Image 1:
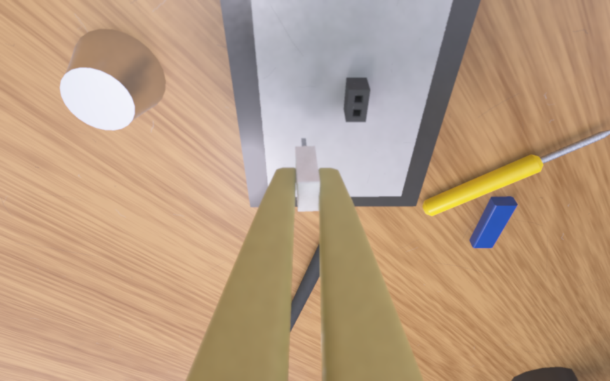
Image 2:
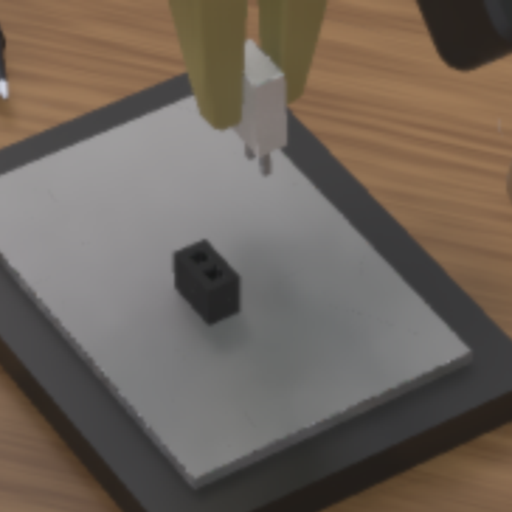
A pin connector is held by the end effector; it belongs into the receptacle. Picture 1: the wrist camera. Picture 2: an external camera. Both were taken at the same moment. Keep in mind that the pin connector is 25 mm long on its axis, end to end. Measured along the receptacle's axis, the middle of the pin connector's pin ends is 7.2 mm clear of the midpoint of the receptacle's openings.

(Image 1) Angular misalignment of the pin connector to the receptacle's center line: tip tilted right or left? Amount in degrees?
Left, 3°

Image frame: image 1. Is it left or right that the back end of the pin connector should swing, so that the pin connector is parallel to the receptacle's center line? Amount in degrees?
Left, 3°

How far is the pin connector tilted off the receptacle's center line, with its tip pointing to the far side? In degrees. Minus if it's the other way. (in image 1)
+1

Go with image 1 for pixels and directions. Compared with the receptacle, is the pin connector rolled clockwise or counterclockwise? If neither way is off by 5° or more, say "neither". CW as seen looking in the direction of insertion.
neither

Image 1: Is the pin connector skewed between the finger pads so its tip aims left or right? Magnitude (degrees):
Left, 4°

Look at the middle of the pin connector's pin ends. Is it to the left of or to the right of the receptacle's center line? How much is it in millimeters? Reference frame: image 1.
Left, 19 mm

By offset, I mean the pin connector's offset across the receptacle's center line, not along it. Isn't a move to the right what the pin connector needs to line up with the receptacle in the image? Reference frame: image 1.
Yes

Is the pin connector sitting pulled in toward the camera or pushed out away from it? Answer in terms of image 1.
Pushed out away from the camera, 8 mm.

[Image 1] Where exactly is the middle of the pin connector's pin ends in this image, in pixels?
x=303, y=146

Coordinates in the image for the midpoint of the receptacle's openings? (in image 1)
x=357, y=106

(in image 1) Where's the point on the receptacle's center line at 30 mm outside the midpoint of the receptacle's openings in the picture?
x=371, y=164

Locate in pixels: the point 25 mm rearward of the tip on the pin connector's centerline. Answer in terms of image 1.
x=308, y=197

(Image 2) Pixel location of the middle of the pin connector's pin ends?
x=258, y=164

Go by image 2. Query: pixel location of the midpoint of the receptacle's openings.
x=206, y=264

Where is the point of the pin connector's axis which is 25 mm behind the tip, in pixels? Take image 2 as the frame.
x=253, y=62

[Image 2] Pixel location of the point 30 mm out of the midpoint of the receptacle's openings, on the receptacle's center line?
x=203, y=137

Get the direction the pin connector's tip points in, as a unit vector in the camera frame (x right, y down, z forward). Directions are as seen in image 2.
[0.03, 0.61, 0.79]

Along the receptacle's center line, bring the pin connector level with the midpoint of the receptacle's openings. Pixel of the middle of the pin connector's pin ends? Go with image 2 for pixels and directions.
x=258, y=194

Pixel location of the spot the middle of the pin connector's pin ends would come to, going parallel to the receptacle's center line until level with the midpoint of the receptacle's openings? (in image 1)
x=303, y=134

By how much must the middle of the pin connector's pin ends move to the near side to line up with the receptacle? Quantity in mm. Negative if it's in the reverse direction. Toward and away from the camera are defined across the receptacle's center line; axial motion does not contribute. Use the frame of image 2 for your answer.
+18

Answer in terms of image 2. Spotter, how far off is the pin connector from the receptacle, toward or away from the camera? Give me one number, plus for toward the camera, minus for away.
-18 mm
